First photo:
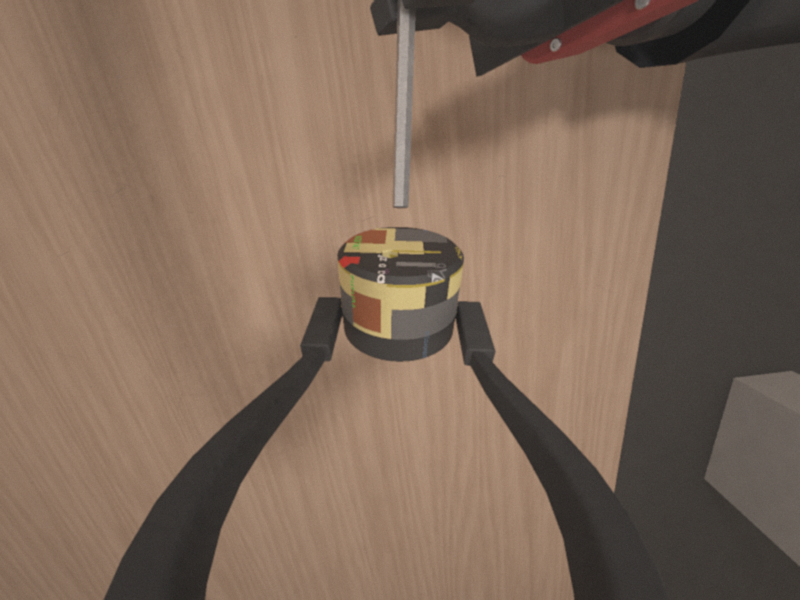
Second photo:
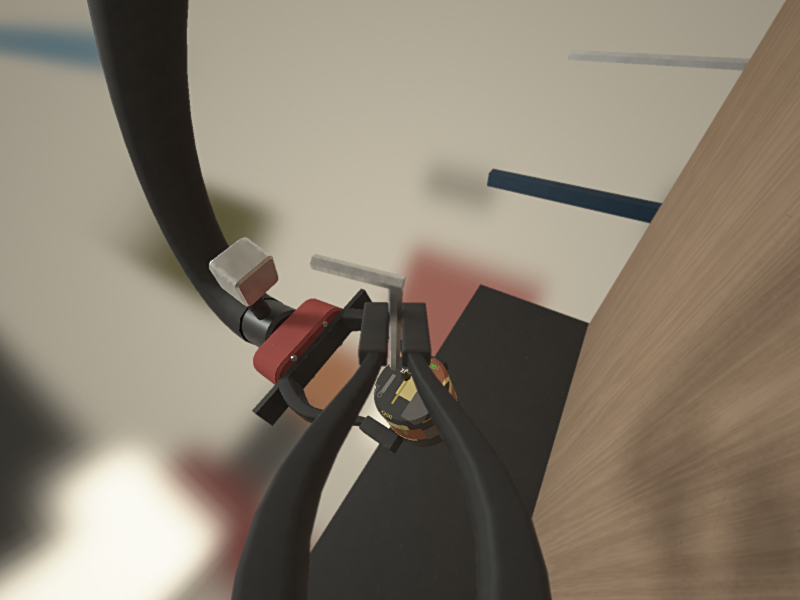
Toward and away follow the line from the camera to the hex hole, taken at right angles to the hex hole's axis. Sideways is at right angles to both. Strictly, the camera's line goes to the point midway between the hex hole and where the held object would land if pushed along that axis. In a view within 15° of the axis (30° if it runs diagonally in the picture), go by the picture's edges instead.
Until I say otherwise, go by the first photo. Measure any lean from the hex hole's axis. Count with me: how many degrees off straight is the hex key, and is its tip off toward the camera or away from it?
24 degrees, toward the camera.
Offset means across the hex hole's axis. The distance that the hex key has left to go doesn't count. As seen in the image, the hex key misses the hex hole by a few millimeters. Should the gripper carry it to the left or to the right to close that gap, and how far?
To the left, 2.9 mm
